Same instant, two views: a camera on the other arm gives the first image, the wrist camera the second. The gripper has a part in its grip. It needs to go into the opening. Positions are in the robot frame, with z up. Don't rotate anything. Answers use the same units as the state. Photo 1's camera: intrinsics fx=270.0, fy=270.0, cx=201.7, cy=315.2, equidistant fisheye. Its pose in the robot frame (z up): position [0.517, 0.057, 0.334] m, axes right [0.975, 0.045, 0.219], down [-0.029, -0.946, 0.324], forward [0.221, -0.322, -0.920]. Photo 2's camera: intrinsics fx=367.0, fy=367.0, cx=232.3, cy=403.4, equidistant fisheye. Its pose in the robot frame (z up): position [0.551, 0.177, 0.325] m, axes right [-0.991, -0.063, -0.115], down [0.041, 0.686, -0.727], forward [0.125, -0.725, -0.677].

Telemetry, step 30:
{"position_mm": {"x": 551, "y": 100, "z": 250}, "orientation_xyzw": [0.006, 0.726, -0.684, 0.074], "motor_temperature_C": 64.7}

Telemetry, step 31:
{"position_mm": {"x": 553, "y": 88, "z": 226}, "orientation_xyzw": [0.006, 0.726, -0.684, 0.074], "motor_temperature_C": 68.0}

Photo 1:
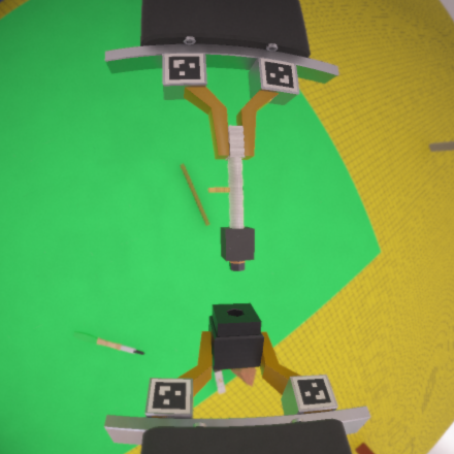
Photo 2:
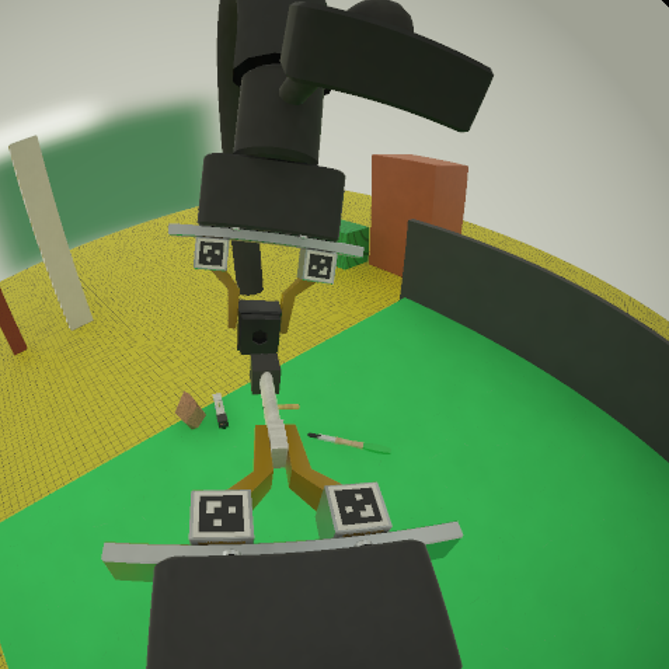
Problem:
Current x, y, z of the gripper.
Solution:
{"x": 553, "y": 88, "z": 226}
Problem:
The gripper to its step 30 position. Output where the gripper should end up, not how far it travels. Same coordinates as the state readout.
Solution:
{"x": 551, "y": 100, "z": 250}
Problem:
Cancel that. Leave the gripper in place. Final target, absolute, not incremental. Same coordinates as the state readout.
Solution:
{"x": 553, "y": 88, "z": 226}
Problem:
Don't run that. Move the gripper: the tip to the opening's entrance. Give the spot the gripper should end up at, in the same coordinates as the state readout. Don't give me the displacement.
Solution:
{"x": 554, "y": 68, "z": 225}
